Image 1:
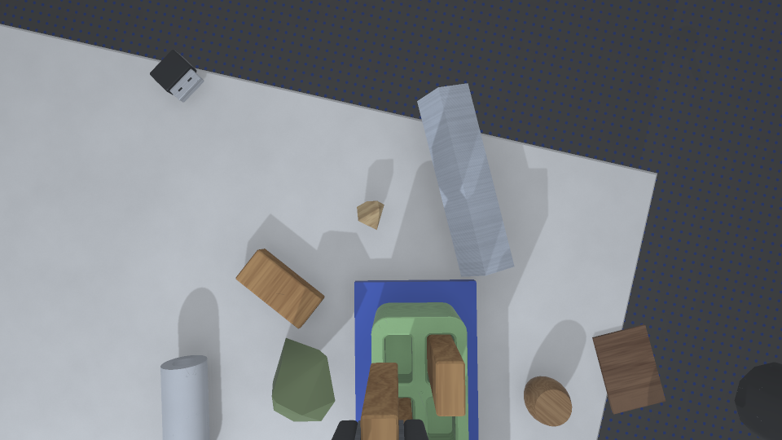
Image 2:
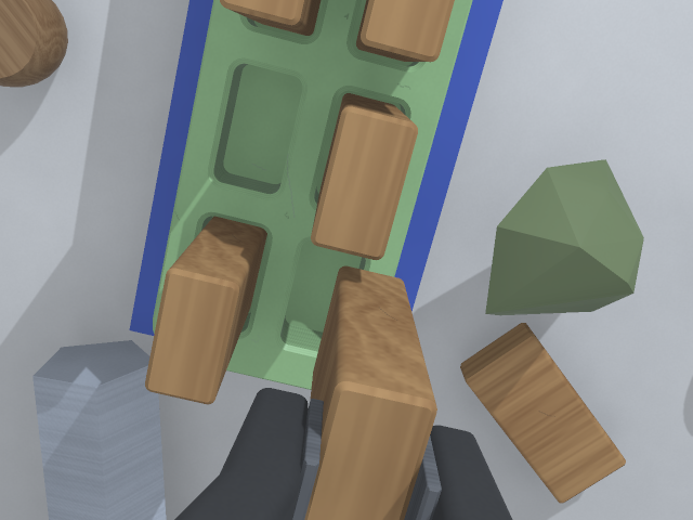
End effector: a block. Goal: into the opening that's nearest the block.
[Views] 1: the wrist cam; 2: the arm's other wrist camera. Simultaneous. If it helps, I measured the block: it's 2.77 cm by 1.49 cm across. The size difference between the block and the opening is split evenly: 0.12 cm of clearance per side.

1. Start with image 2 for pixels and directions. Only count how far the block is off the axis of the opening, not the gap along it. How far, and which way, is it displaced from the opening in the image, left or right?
8.8 mm right

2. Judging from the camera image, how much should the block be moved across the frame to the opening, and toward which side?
8.8 mm toward the left

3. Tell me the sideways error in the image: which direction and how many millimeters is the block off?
Right, 8.8 mm

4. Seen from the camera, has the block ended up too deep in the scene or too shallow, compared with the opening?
Too shallow
